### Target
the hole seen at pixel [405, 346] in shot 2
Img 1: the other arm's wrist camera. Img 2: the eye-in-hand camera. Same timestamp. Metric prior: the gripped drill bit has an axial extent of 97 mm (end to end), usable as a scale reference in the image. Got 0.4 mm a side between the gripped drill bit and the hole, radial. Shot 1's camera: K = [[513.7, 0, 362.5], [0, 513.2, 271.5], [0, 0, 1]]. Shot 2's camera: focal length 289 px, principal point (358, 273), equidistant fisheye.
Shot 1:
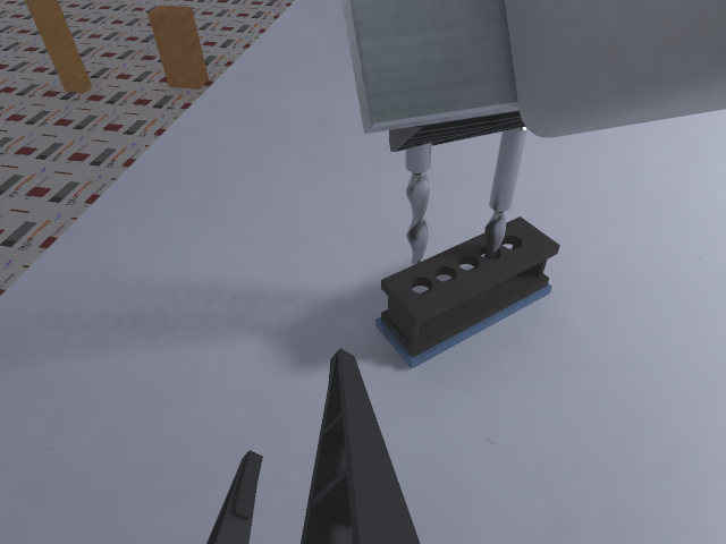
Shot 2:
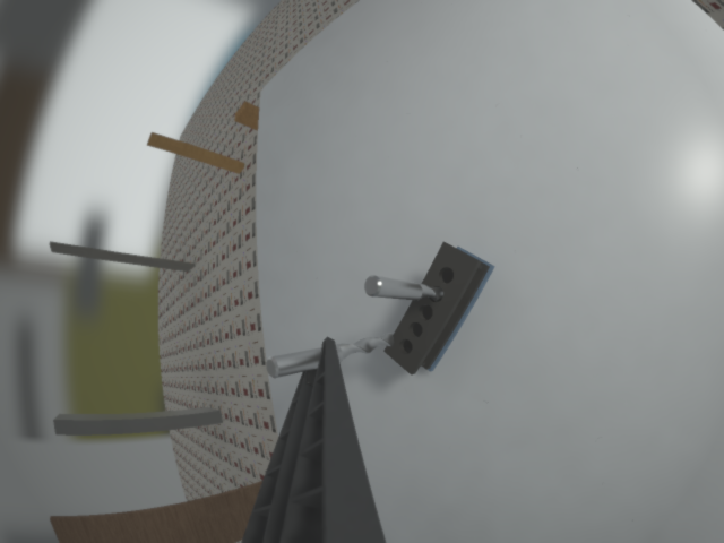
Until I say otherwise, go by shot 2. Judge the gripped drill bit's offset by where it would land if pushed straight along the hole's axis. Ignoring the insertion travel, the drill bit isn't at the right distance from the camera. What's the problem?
It's too far from the camera.

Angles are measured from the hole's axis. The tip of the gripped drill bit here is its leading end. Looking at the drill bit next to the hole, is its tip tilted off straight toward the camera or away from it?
Its tip is tilted off toward the camera.

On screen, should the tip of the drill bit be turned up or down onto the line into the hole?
down

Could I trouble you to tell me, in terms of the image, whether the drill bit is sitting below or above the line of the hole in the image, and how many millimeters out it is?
Above, 6.8 mm

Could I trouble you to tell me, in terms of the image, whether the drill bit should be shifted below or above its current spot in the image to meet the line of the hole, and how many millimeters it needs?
Below, 6.8 mm

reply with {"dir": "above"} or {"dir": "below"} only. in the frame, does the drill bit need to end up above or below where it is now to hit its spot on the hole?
{"dir": "below"}
